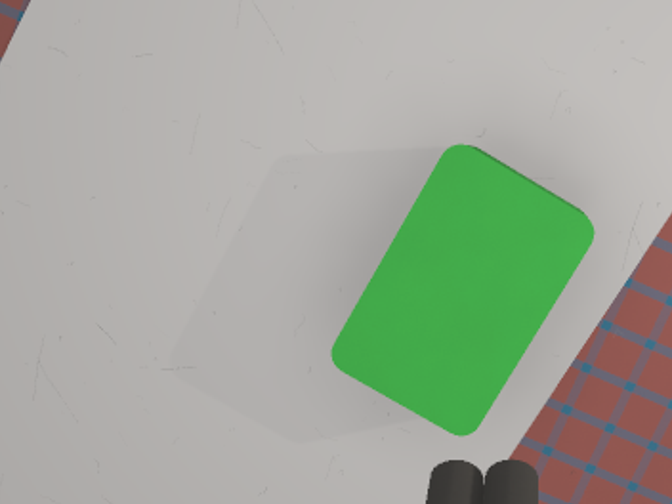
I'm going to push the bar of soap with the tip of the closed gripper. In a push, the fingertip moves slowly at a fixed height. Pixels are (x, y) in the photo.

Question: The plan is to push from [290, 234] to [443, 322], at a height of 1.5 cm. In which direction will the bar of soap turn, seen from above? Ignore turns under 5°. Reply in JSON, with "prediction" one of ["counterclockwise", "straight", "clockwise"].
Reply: {"prediction": "counterclockwise"}
